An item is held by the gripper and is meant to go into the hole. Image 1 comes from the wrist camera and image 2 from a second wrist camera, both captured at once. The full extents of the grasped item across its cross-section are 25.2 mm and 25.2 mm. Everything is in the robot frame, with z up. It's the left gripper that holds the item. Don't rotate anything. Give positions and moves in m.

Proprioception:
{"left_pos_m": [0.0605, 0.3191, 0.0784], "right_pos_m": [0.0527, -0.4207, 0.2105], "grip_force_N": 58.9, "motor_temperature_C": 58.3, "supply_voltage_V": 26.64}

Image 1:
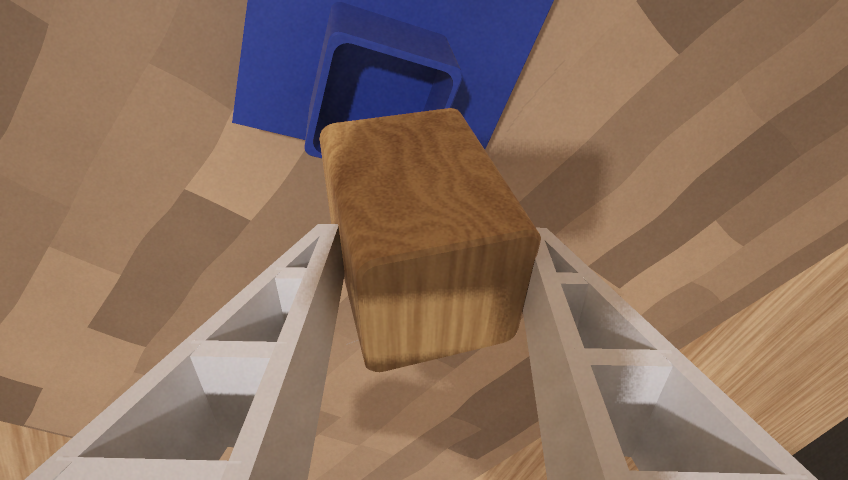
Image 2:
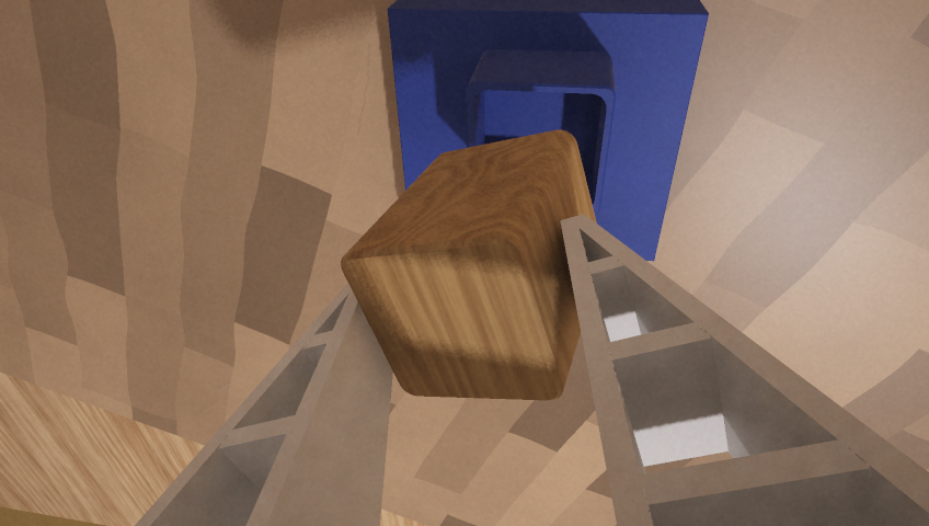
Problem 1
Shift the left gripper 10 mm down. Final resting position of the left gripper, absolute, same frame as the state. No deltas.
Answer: [0.0605, 0.3191, 0.0684]
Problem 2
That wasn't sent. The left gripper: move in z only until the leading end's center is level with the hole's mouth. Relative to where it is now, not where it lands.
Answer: [0.0000, 0.0000, -0.0227]
